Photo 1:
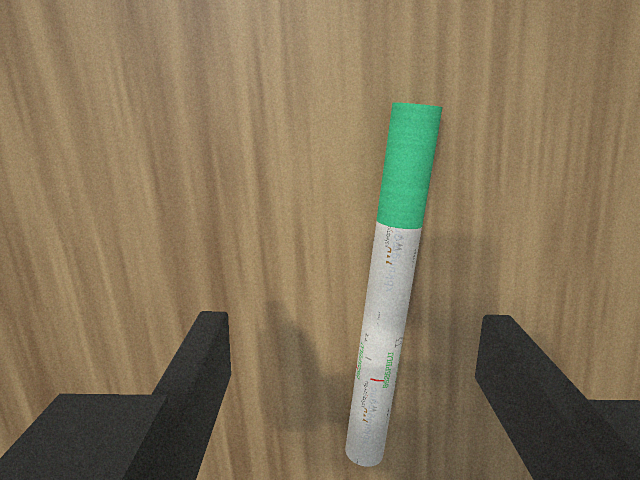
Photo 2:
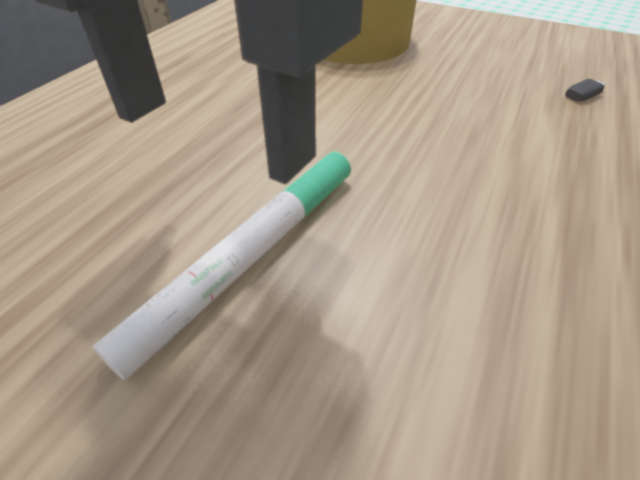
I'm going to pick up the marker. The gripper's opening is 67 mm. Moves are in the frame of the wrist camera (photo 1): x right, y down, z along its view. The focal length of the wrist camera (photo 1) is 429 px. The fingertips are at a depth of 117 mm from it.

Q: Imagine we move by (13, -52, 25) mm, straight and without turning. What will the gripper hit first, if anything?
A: Nothing

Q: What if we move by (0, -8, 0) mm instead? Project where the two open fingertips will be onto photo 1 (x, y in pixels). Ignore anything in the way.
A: (230, 311) and (477, 314)

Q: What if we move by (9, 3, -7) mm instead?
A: (260, 362) and (522, 365)
